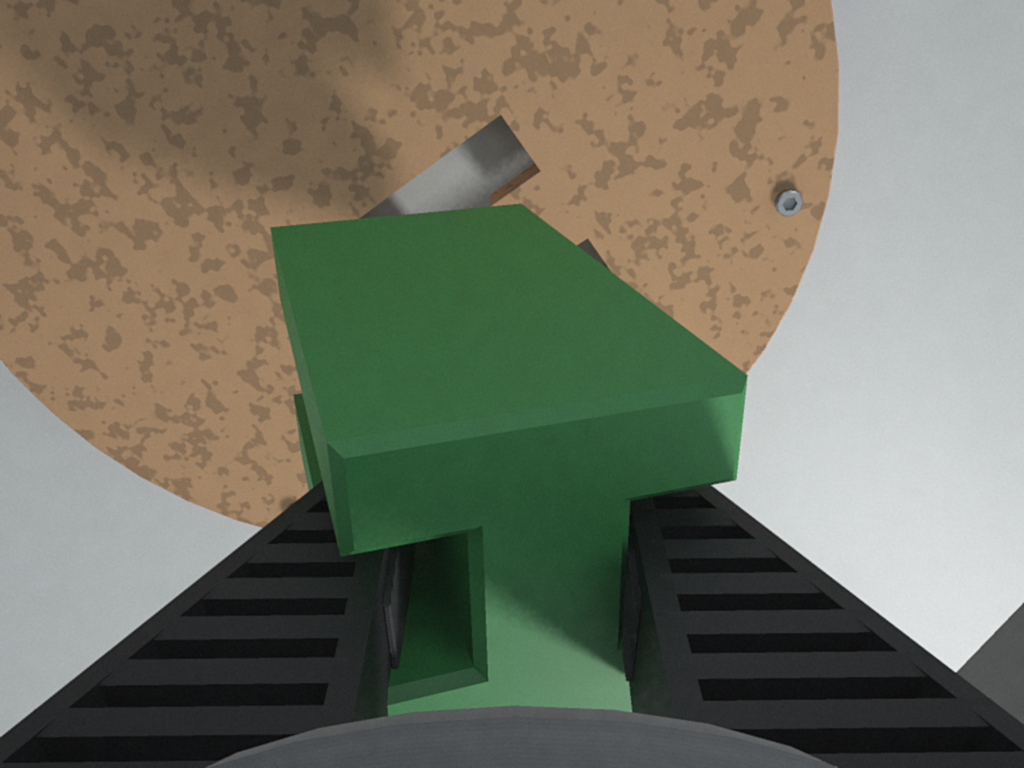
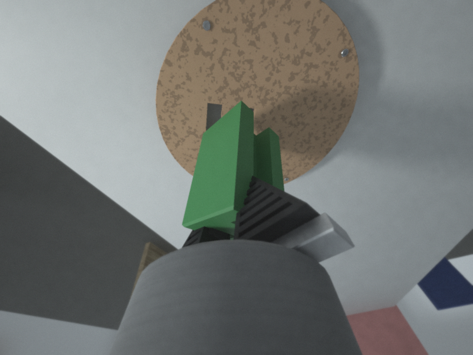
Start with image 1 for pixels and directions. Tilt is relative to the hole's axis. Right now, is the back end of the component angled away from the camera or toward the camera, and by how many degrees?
Toward the camera, 7 degrees
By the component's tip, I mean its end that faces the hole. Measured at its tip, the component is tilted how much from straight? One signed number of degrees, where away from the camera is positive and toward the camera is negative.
+7°
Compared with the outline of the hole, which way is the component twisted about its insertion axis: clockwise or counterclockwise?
It's twisted clockwise.
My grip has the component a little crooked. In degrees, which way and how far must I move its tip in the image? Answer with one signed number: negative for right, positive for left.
-16°
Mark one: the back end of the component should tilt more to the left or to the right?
left
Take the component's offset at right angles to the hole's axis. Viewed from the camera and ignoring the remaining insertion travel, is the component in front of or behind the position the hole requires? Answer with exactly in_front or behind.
behind
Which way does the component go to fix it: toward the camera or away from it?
Toward the camera, 3 mm.
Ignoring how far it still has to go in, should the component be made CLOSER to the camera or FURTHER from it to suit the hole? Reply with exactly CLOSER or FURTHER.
CLOSER
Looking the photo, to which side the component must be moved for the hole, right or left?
Right
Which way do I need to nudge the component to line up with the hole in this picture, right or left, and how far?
Right, 11 mm
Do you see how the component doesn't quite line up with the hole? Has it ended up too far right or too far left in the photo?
It's ended up too far left.
